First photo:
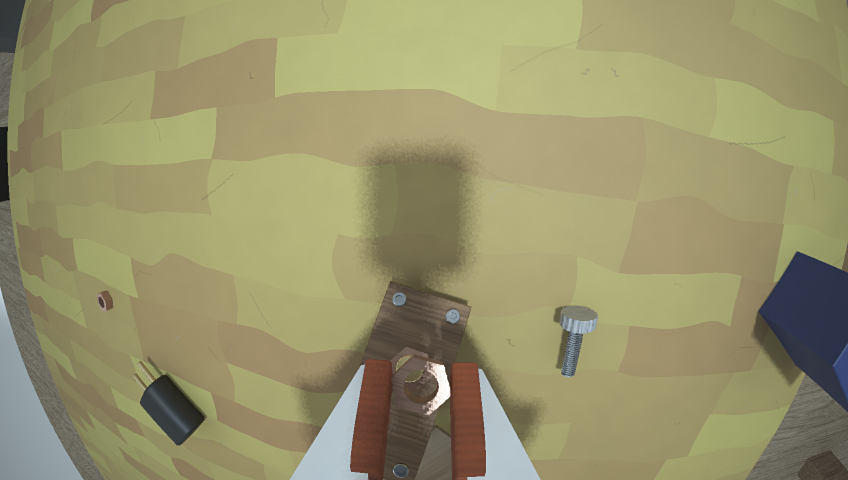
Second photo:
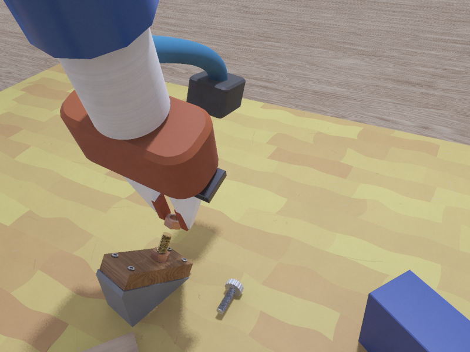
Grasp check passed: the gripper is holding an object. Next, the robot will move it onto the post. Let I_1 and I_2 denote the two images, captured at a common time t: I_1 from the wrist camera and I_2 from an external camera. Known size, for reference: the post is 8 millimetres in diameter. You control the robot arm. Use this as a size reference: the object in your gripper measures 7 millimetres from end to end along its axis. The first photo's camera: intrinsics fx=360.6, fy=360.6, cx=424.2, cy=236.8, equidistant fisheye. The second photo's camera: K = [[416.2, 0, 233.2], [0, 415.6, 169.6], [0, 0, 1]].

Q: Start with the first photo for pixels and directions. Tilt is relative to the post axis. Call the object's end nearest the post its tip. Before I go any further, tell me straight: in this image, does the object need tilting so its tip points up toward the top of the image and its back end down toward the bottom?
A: No

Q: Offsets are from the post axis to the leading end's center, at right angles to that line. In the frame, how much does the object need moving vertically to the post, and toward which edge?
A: 3 mm, toward the top edge

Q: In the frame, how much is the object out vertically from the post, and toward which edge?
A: 3 mm, toward the bottom edge

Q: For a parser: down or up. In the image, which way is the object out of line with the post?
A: down

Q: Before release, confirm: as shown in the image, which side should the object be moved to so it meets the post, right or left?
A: Left

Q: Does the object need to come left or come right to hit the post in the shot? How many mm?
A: Left, 3 mm

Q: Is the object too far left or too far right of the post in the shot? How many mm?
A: Right, 3 mm
